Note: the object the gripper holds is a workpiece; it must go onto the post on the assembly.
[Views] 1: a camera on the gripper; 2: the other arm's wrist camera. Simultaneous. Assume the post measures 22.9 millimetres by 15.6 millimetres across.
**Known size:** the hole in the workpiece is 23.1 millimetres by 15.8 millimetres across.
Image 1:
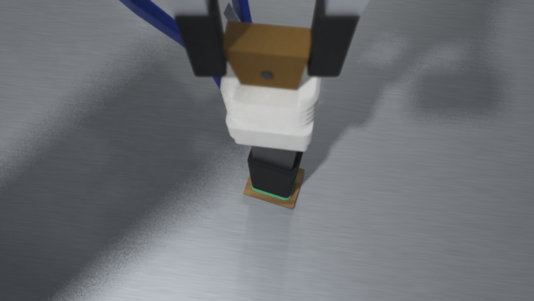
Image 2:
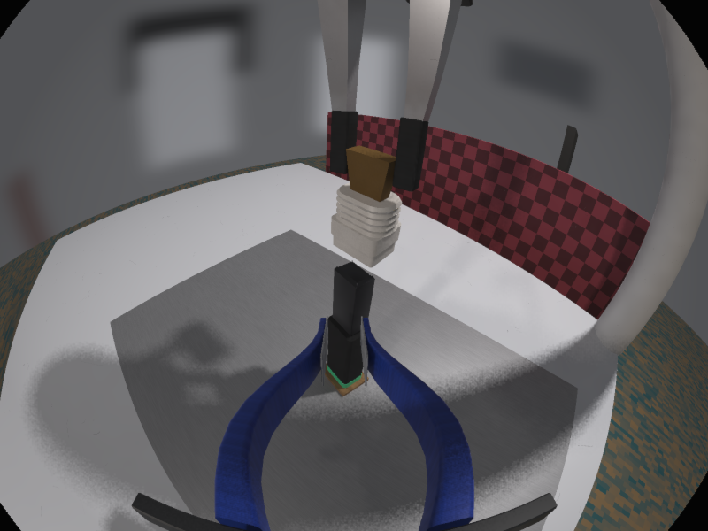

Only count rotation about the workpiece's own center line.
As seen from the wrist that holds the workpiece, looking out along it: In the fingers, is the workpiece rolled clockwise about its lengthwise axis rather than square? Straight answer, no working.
yes
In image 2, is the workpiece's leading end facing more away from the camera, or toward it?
away
